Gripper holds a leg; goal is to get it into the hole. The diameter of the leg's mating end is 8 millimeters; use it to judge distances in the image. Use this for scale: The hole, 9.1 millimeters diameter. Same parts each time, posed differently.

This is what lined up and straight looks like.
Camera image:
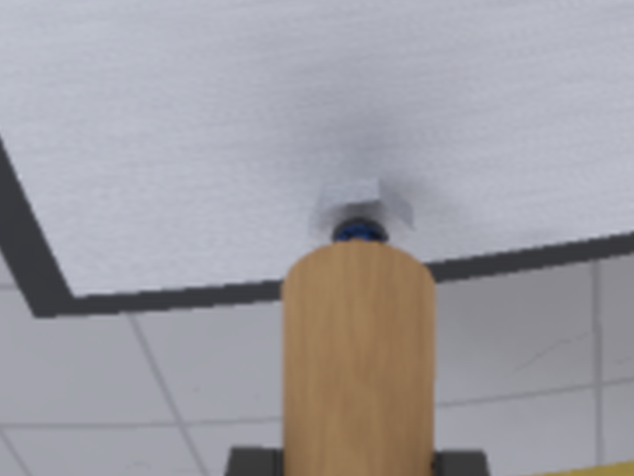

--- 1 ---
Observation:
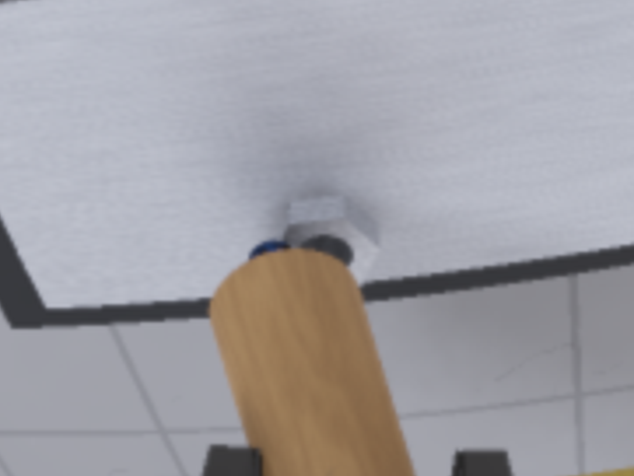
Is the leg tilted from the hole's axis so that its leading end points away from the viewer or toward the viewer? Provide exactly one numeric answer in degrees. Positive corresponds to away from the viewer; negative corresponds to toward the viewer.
5

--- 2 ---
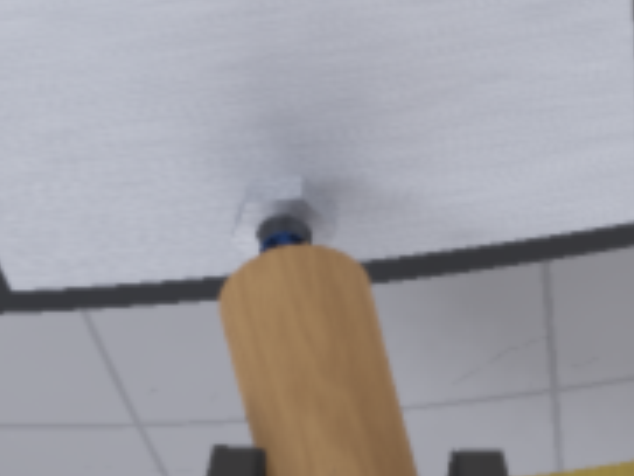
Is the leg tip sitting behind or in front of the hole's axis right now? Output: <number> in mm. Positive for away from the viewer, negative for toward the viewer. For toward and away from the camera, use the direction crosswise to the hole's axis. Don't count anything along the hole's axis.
1

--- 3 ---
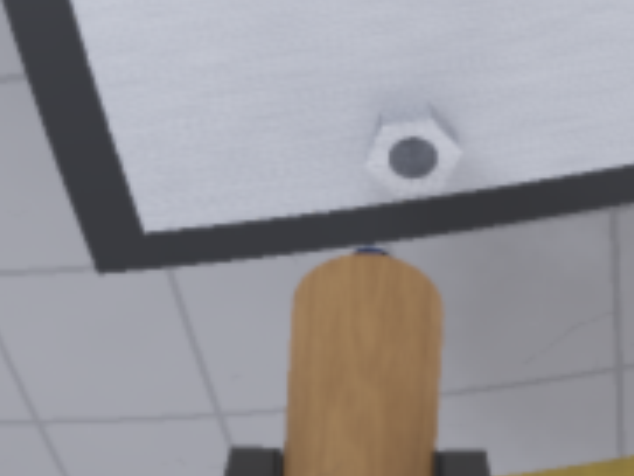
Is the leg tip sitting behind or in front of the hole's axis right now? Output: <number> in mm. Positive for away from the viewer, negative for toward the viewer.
5
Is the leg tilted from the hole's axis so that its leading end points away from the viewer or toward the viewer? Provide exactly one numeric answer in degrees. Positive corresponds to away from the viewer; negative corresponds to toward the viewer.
0

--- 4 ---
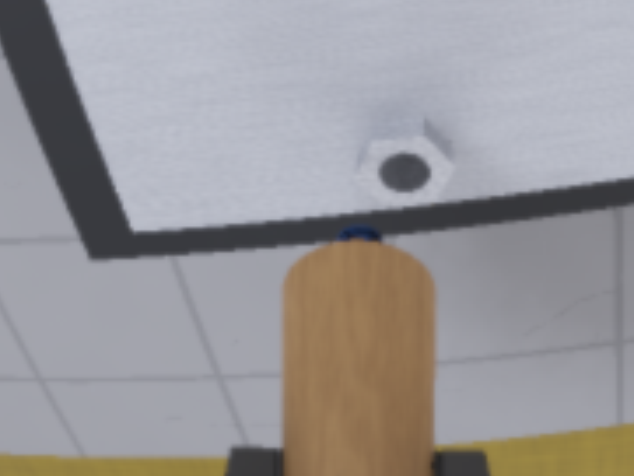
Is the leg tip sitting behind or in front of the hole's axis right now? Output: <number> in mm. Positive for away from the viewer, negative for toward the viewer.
-1
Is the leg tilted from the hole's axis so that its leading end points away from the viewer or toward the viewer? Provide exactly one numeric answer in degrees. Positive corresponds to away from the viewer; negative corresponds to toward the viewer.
0

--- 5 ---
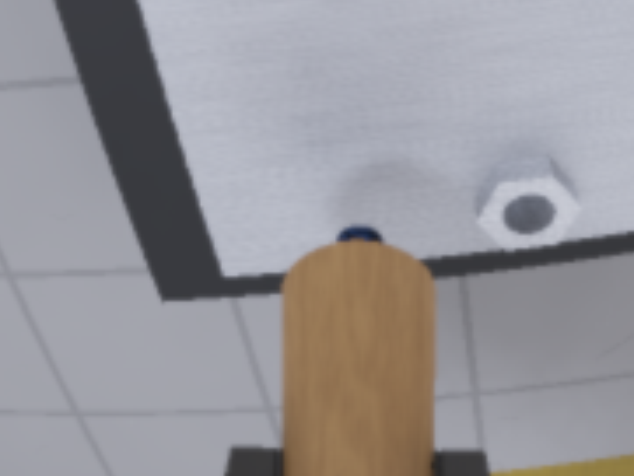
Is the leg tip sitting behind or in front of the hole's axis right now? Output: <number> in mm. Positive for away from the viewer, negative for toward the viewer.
-3
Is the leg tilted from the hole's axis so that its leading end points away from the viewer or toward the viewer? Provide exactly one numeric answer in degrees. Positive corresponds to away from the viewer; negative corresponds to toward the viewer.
0

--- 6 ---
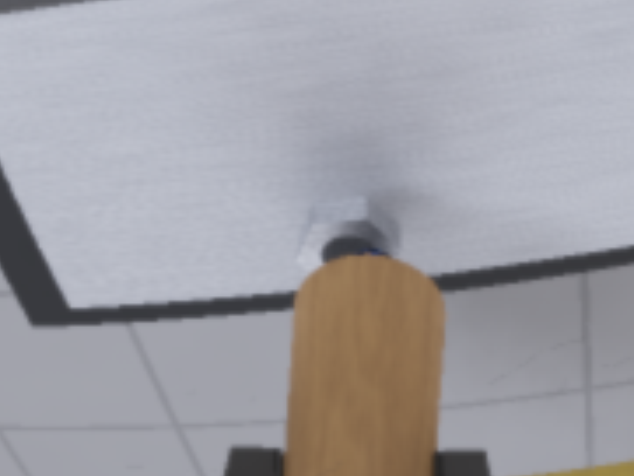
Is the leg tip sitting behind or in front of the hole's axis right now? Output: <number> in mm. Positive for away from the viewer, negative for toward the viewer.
0
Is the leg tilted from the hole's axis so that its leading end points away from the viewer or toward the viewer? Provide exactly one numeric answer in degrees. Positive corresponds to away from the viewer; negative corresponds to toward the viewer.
7

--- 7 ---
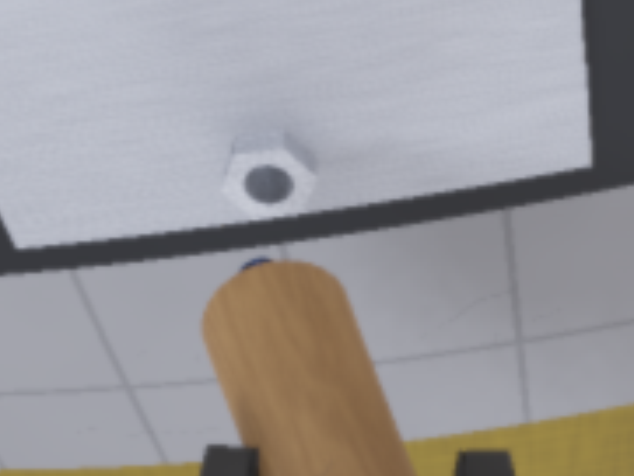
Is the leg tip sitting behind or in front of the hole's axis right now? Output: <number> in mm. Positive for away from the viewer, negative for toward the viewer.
1
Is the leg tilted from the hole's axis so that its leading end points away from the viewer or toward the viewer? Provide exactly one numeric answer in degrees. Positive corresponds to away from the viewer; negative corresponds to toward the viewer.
9
